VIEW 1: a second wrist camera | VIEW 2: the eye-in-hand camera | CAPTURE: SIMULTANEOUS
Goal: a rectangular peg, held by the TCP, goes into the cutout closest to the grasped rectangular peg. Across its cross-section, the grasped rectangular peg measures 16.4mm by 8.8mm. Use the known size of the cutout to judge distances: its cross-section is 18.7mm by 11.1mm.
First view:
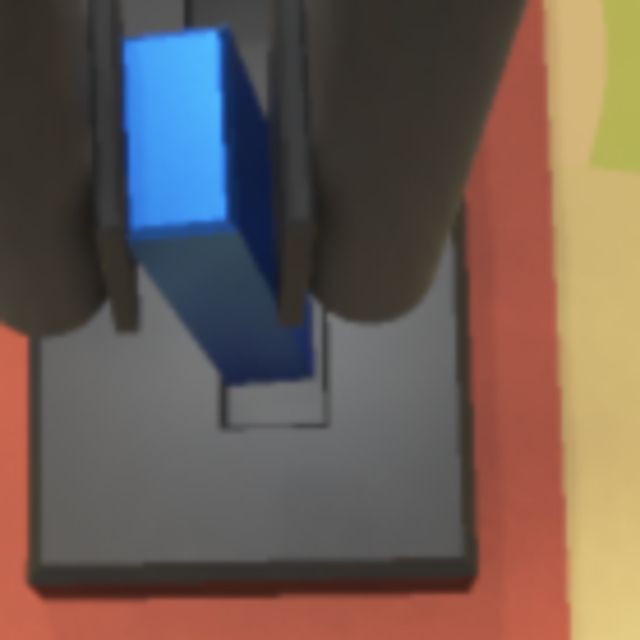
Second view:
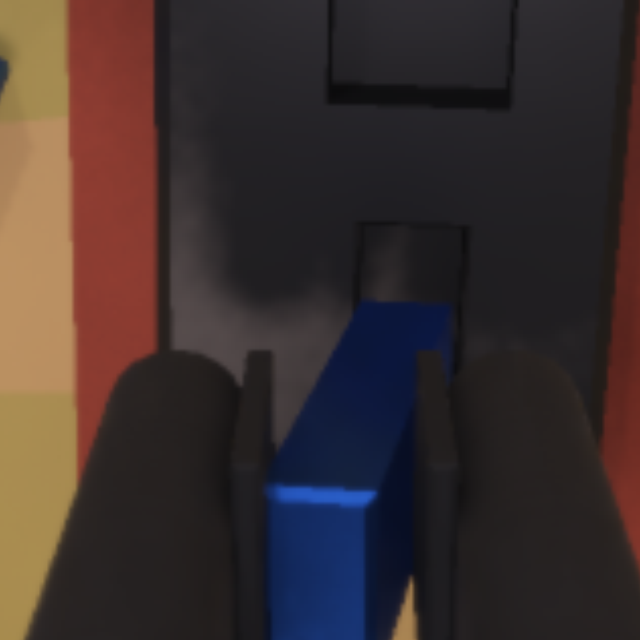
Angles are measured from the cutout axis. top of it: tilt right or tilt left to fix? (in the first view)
right

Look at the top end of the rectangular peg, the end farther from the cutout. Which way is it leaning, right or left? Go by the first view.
Left

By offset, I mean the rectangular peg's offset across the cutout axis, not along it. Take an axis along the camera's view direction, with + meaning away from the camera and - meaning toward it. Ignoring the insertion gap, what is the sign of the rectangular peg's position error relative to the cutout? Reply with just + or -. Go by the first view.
-

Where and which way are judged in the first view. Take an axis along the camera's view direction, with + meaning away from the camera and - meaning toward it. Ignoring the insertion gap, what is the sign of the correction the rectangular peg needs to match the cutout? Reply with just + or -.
+
